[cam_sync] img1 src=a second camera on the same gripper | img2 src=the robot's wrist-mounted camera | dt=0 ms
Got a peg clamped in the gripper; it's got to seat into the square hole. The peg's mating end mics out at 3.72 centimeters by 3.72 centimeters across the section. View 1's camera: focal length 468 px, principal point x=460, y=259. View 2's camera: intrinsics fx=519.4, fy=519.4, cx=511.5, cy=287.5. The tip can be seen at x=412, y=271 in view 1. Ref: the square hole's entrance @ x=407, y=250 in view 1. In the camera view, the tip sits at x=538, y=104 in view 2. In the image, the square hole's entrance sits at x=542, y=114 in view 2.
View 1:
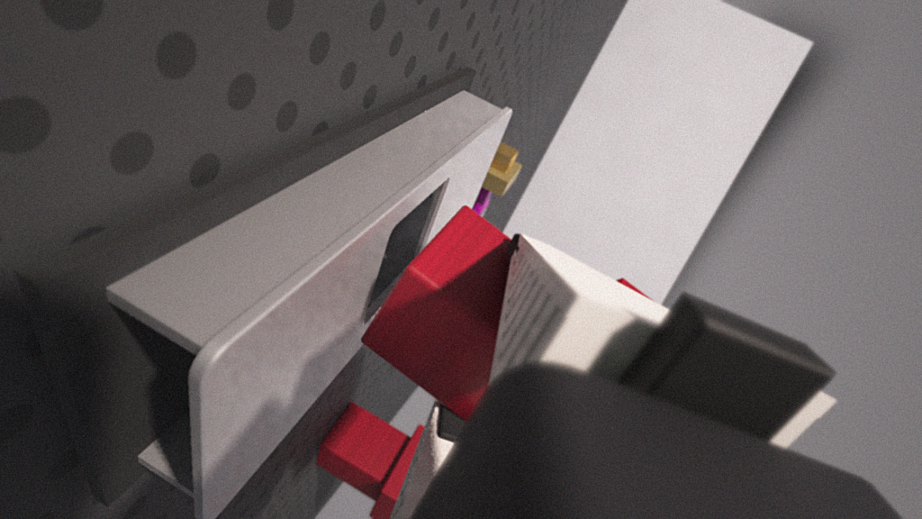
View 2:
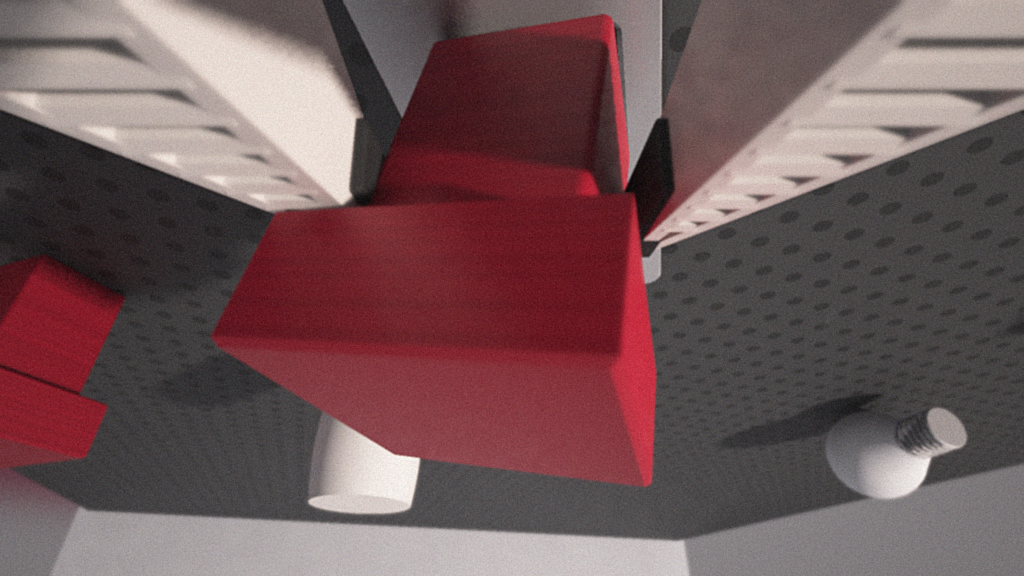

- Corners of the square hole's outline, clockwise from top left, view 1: x=392, y=230, x=449, y=178, x=417, y=263, x=363, y=324
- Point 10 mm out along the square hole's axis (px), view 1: x=435, y=265
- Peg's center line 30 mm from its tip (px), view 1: x=493, y=332
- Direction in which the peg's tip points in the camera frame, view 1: [-0.80, -0.60, 0.00]
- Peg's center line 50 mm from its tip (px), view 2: x=494, y=295
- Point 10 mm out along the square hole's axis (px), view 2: x=544, y=143
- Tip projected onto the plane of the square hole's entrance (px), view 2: x=537, y=88
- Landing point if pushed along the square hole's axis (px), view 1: x=396, y=261

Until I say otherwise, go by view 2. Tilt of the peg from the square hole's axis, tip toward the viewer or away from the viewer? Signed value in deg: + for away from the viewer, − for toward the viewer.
-1

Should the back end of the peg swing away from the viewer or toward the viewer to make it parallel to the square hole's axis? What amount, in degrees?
Toward, 1 degree

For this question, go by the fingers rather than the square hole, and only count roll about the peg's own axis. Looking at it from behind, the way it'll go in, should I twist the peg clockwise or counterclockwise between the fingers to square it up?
clockwise

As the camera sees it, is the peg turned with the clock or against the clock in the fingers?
against

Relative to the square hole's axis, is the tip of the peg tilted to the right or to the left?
Right

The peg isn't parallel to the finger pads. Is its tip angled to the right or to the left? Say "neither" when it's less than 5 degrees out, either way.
Right

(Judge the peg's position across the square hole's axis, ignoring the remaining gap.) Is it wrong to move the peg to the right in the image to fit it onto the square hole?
No

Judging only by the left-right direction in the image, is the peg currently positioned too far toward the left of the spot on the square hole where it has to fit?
Yes

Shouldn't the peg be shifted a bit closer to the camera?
No

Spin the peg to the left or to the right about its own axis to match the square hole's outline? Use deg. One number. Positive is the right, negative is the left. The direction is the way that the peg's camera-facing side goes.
+3

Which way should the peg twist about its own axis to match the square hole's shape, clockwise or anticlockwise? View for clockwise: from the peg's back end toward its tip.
Clockwise
